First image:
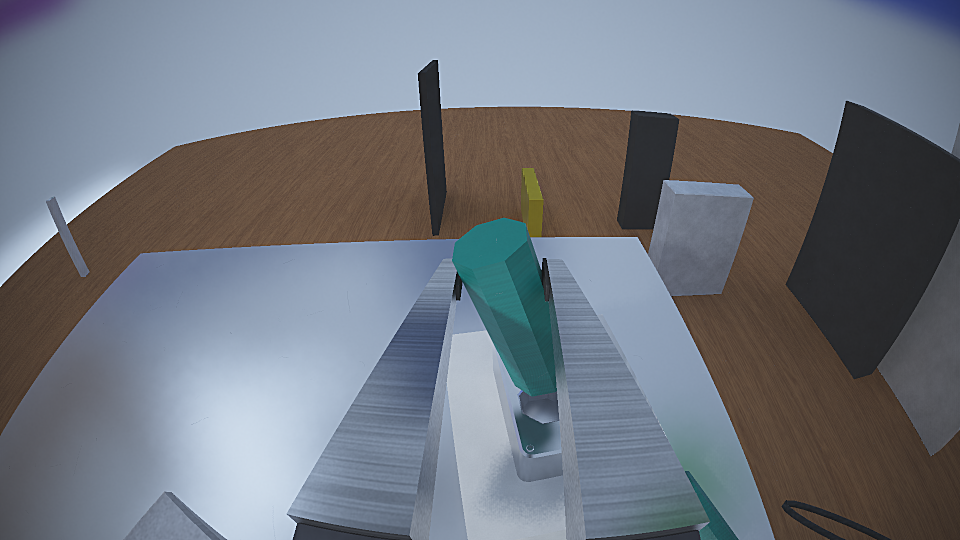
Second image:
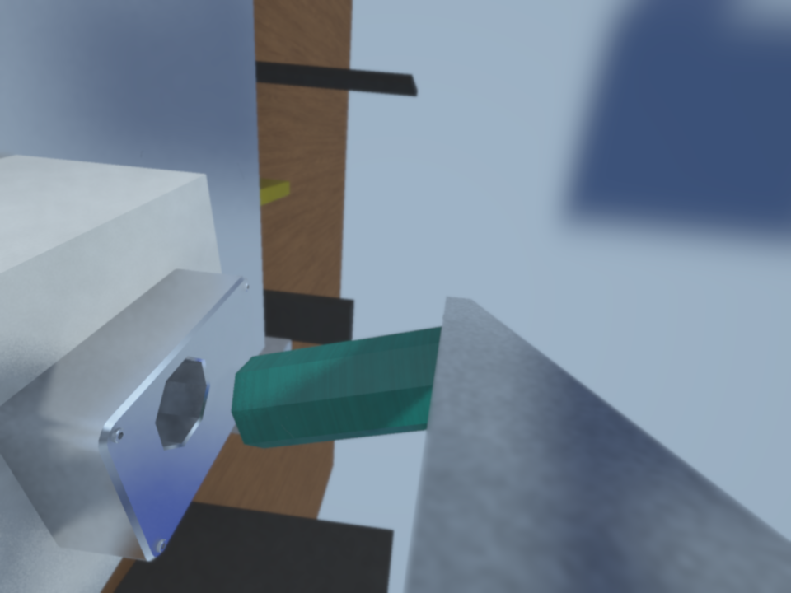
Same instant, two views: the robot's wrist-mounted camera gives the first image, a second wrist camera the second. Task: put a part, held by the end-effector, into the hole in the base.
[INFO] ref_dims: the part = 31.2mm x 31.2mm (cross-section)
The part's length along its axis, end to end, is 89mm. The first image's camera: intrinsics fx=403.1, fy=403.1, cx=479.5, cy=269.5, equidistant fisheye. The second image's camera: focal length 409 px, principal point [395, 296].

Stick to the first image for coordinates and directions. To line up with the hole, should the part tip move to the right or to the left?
right
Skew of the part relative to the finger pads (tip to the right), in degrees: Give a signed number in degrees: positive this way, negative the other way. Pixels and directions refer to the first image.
18
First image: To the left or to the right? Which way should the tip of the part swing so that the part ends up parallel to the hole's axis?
left
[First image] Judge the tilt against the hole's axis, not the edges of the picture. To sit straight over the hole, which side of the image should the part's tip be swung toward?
Left
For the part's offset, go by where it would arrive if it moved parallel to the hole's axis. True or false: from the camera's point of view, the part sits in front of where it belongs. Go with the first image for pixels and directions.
True
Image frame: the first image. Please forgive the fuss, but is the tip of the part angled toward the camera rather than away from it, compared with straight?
No
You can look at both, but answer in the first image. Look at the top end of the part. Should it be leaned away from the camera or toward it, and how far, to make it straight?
Away from the camera, 6 degrees
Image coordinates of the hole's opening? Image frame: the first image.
[546, 399]
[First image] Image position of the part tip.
[542, 371]
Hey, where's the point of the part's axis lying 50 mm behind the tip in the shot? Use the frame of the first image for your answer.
[516, 308]
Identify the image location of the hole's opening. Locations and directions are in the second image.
[185, 401]
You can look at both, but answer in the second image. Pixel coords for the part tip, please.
[258, 401]
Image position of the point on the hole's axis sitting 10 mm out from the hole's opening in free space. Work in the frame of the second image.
[211, 405]
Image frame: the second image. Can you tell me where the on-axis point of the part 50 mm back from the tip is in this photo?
[388, 384]
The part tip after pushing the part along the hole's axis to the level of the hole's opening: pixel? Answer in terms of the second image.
[182, 392]
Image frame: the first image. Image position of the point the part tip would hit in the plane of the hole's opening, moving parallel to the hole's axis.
[538, 401]
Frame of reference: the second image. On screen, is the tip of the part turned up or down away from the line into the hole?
down
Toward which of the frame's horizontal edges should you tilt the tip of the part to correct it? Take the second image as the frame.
Toward the top edge
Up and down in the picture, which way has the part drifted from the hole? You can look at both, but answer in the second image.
Up
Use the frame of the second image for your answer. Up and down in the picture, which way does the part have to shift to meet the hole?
Down
